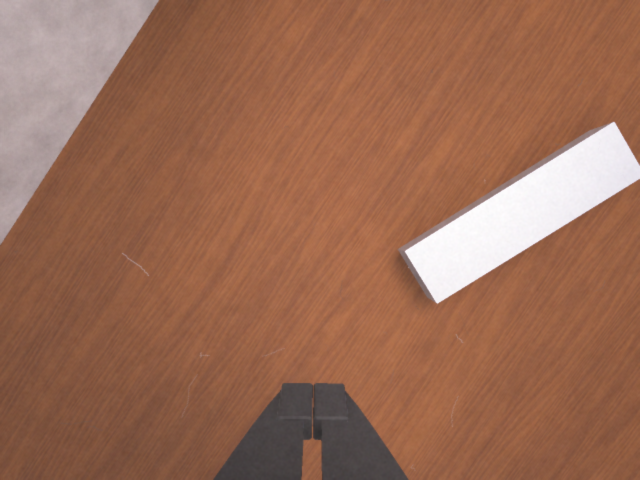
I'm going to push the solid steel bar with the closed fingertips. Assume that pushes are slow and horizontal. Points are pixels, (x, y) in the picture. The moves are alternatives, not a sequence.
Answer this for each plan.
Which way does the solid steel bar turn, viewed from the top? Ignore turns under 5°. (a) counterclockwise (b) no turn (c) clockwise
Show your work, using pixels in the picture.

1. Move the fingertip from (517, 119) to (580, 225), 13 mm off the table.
Center of mass: (516, 213)
Looking along the push, its line passes 28 mm left of the center of mass.
Pushing on the left turns it clockwise.
Answer: c

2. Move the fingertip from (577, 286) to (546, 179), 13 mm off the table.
Center of mass: (516, 213)
Looking along the push, its line passes 22 mm right of the center of mass.
Pushing on the right turns it counterclockwise.
Answer: a

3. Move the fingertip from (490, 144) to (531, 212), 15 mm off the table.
Center of mass: (516, 213)
Looking along the push, its line passes 6 mm left of the center of mass.
Pushing on the left turns it clockwise.
Answer: c

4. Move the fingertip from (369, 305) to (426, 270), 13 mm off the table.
Center of mass: (516, 213)
The line of the push goes through the center of mass.
That leaves almost no lever to turn it.
Answer: b

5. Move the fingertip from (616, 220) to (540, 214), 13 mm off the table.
Center of mass: (516, 213)
Looking along the push, its line passes 1 mm right of the center of mass.
The fingertip meets that side 53° from head-on, so it slides along it, and the force ends up right of the center of mass.
That turns it counterclockwise.
Answer: a

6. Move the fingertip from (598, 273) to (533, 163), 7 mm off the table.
Center of mass: (516, 213)
Looking along the push, its line passes 26 mm right of the center of mass.
Pushing on the right turns it counterclockwise.
Answer: a
